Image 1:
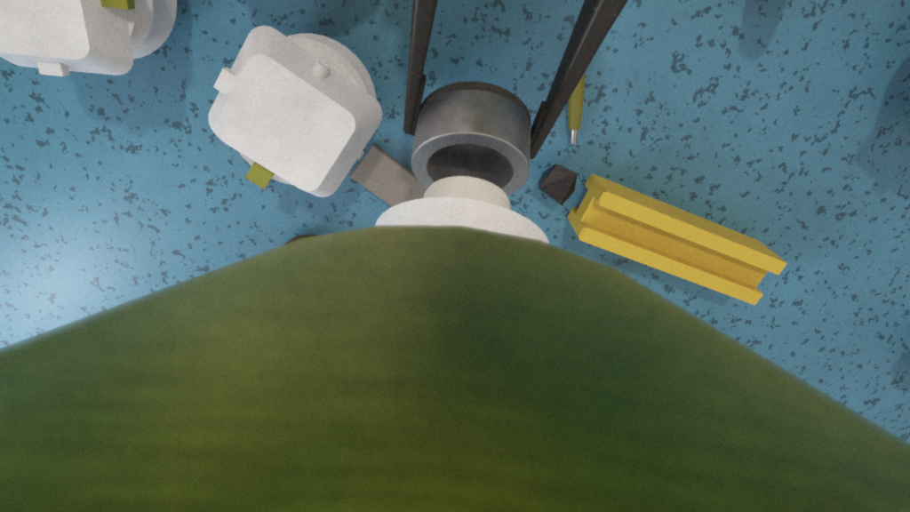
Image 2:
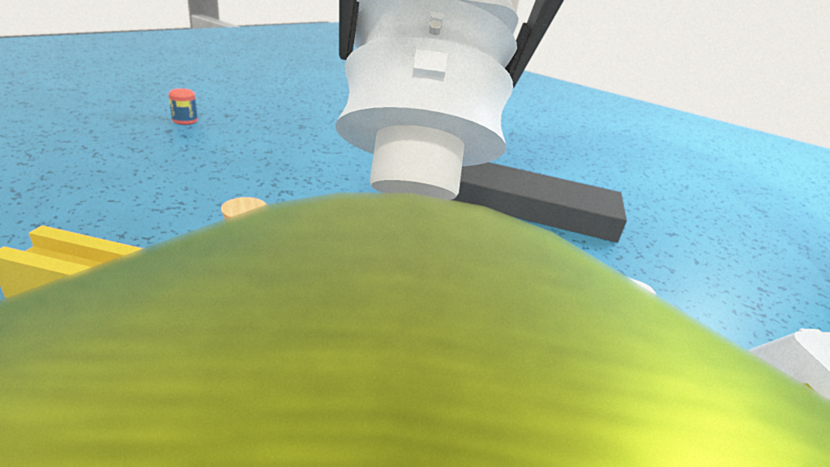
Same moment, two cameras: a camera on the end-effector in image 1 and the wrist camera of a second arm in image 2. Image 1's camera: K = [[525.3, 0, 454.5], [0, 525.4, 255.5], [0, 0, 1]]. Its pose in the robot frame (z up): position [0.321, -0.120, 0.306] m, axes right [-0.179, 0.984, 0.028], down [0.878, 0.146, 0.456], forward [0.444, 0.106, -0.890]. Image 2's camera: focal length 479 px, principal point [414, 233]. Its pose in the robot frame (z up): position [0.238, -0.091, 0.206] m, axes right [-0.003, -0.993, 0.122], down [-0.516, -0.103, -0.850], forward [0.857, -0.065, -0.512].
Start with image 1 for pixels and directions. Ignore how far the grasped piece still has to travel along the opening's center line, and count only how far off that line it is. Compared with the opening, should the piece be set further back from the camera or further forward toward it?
Further back

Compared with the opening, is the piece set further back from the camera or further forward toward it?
Further forward

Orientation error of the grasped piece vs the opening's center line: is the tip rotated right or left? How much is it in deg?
2° right

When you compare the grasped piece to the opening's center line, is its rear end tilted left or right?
Left
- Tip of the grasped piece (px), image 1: [467, 200]
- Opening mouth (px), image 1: [469, 171]
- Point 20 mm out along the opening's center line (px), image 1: [465, 219]
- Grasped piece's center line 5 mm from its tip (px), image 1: [465, 212]
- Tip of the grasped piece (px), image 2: [413, 191]
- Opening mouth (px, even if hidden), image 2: [408, 232]
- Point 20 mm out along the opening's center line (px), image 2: [414, 174]
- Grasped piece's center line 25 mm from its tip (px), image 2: [423, 120]
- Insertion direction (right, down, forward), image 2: [-0.09, 0.99, -0.12]
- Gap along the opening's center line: 13.7 mm
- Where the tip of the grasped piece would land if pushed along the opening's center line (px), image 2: [409, 231]
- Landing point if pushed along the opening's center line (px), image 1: [470, 167]
